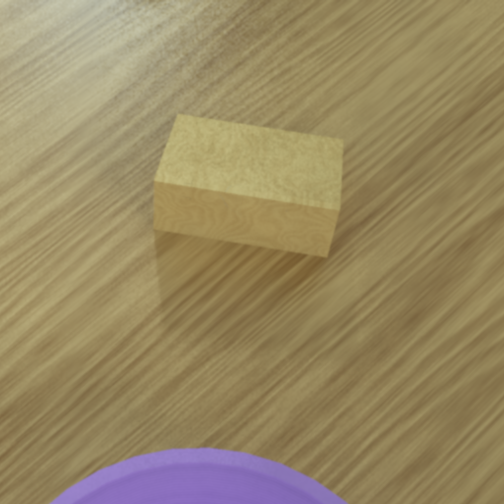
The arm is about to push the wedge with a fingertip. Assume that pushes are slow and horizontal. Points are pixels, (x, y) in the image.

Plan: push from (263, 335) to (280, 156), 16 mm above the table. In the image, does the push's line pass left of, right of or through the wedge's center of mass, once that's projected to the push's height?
Right of it

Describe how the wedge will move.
It slides, and turns counterclockwise by about 30° (seen from above).
